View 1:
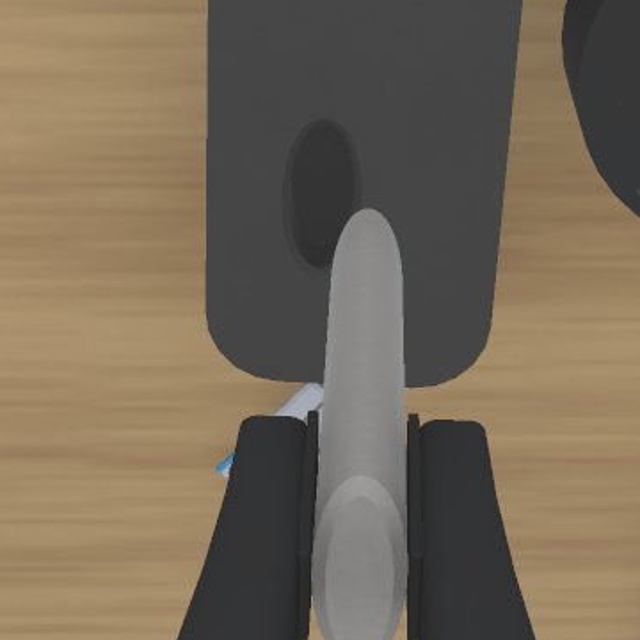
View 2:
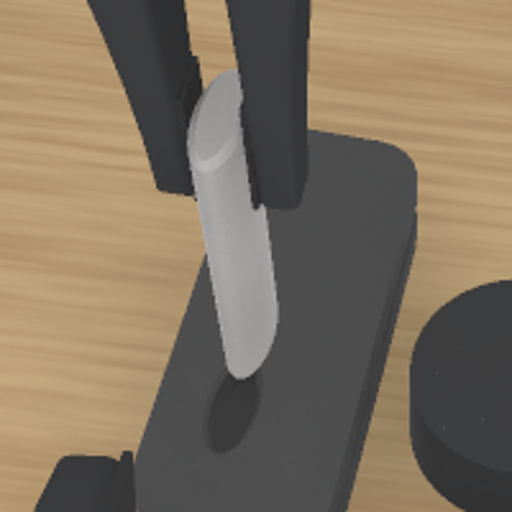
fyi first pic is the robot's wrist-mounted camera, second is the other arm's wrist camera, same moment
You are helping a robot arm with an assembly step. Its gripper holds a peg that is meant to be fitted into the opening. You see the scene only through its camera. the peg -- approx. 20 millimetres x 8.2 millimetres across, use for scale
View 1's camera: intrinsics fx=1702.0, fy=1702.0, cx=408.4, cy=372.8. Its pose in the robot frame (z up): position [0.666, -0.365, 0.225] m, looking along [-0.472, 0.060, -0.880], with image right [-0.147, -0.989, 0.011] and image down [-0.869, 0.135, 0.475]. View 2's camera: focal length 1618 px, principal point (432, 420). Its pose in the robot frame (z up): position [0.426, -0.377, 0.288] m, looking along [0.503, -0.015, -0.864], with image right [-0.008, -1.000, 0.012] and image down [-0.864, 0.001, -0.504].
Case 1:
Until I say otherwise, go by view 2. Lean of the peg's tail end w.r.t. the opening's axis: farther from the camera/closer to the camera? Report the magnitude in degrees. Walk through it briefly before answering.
If it were straight, the peg would be seen about 34° from end-on
It's seen about 34° from end-on
Its tail end leans 34 - 34 = 0°
Final answer: 0°
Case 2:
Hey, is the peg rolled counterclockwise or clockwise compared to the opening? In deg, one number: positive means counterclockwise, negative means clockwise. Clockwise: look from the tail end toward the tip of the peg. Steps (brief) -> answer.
Across its tip, its midline runs from (236, 332) to (268, 337)
Matched to the opening, that would run from (236, 332) to (268, 338)
So it's rolled about 2° counterclockwise
Final answer: +2
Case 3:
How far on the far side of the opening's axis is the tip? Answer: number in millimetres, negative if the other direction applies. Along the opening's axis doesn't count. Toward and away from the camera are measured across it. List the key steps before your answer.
View 2: tip at (252, 335), opening at (232, 404)
View 1: tip at (366, 284), opening at (321, 199)
Let g be the gap along the axis, d the offset away from view 2's camera, and s the offset to the right in view 2
s ≈ 5.7 mm
In view 2 it looks 11.6 mm out along the axis: 0.52 g + 0.85 d - 0.02 s = 11.6
In view 1 it looks 9.2 mm out along the axis: 0.39 g - 0.83 d - 0.4 s = 9.2
Solving: g = 25.5 mm, d = -1.8 mm
Final answer: -1.8
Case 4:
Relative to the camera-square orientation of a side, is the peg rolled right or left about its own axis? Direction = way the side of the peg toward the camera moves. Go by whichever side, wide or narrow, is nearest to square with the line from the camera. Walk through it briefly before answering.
Across its tip, its midline runs from (236, 332) to (268, 337)
Square to the camera, that would run from (236, 337) to (268, 332)
So it's rolled about 20° left
Final answer: left
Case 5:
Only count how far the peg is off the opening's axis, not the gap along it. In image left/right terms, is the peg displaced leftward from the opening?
No
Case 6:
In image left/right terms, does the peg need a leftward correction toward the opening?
Yes
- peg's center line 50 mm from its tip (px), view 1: (360, 525)
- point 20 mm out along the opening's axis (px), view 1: (316, 265)
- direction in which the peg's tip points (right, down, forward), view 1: [-0.01, -0.48, 0.88]
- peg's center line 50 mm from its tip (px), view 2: (224, 153)
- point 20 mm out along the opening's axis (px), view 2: (222, 348)
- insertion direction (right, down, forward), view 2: [-0.01, 0.50, 0.86]
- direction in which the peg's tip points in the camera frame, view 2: [-0.01, 0.50, 0.86]
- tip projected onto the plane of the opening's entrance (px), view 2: (263, 408)
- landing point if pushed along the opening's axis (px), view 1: (368, 199)
